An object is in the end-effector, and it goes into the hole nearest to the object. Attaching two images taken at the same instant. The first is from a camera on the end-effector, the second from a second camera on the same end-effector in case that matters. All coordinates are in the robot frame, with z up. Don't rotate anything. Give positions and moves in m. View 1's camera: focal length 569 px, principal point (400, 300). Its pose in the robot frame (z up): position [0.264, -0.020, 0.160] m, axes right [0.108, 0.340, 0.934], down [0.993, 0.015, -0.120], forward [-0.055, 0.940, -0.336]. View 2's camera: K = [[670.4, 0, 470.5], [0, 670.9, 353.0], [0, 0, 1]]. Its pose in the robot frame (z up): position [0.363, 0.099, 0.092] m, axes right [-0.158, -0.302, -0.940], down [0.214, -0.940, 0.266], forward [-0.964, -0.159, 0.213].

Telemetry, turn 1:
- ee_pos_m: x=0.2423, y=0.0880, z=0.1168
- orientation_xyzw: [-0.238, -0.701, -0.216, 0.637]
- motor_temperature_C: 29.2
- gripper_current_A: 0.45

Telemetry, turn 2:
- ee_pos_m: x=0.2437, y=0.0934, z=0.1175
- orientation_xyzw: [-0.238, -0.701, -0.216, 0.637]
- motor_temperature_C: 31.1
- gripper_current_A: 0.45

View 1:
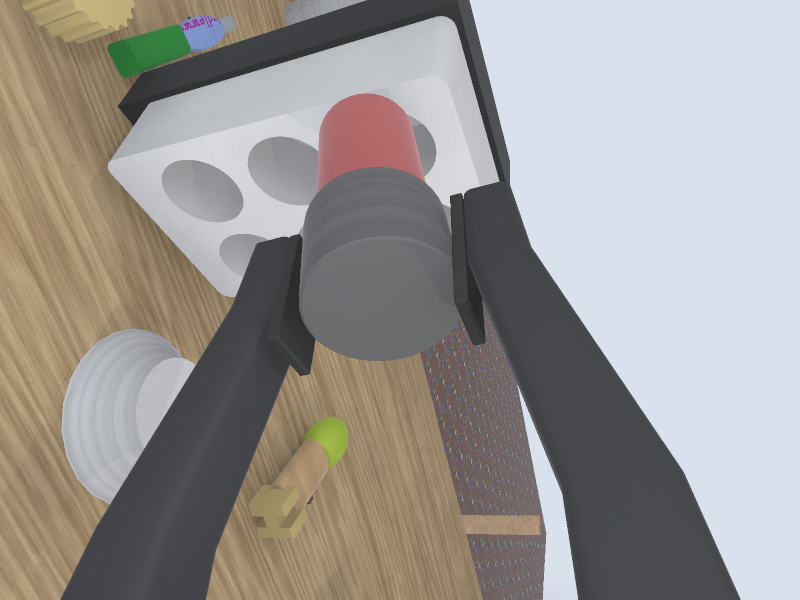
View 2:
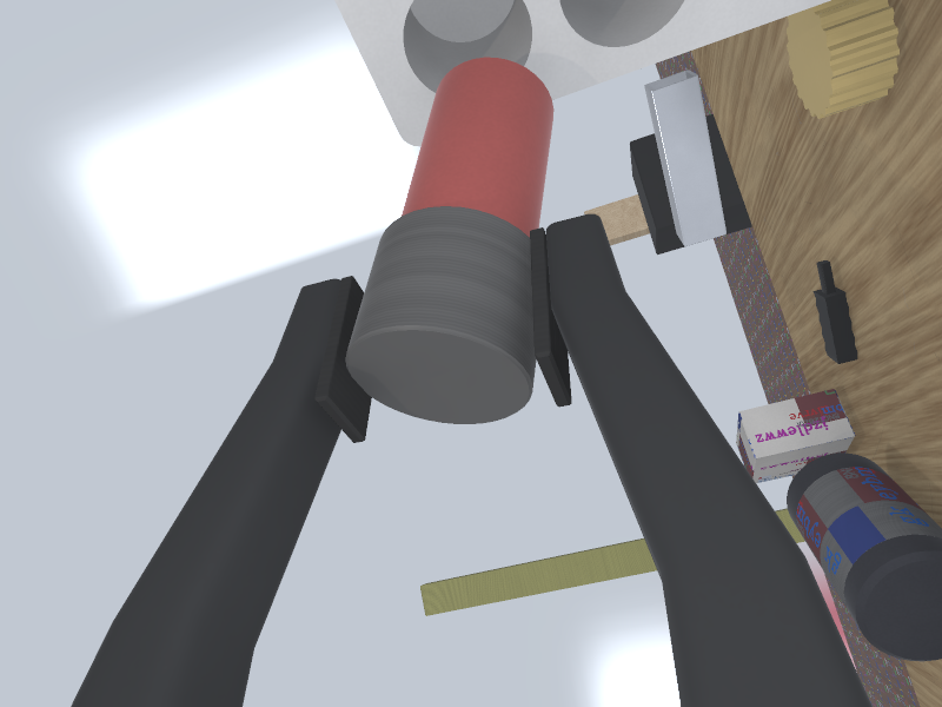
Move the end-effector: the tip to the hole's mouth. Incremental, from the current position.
x=0.0003, y=0.0146, z=0.0015

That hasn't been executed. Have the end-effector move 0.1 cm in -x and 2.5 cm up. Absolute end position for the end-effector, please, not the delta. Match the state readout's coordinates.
x=0.2427, y=0.0934, z=0.1425
